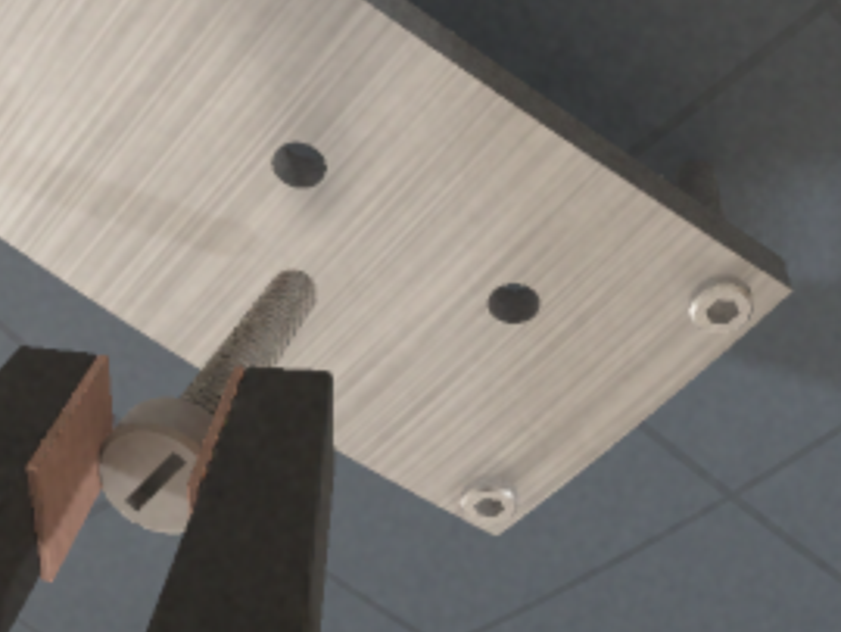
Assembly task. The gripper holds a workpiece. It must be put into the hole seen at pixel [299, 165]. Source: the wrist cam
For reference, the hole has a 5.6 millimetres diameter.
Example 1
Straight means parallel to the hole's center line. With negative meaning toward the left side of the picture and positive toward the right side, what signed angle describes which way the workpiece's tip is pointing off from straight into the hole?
+9°
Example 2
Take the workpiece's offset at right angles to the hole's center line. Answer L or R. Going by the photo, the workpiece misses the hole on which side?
R
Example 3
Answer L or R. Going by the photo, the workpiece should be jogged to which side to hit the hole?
L
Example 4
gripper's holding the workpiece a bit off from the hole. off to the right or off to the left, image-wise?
to the right
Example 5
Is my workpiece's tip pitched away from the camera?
Yes.
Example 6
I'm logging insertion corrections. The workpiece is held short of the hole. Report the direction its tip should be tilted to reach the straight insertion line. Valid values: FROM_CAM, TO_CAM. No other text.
TO_CAM
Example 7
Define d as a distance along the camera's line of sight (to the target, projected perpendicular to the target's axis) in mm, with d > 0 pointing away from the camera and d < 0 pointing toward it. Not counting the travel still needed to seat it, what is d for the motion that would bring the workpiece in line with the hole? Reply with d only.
-10
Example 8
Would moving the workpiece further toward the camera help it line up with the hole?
Yes
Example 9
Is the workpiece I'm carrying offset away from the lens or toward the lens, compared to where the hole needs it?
It's offset away from the lens.
